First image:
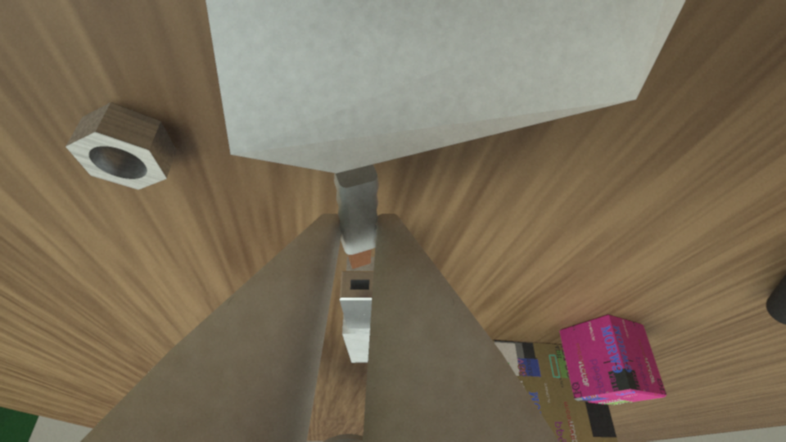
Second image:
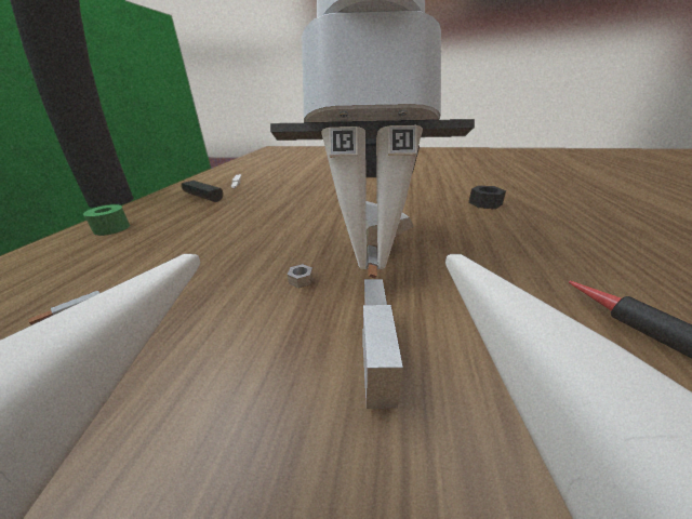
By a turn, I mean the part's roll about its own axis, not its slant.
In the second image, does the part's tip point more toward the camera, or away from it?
toward
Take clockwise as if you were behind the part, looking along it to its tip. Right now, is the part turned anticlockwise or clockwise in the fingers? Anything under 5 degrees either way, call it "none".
anticlockwise
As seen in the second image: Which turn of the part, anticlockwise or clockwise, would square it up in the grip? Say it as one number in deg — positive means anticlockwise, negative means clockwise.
20
